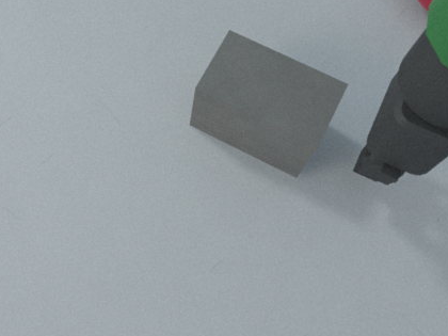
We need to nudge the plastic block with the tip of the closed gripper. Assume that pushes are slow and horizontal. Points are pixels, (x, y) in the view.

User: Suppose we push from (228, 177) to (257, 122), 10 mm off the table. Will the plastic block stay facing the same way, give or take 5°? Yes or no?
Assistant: Yes

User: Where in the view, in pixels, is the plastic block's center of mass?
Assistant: (263, 106)

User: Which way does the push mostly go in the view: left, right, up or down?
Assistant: up
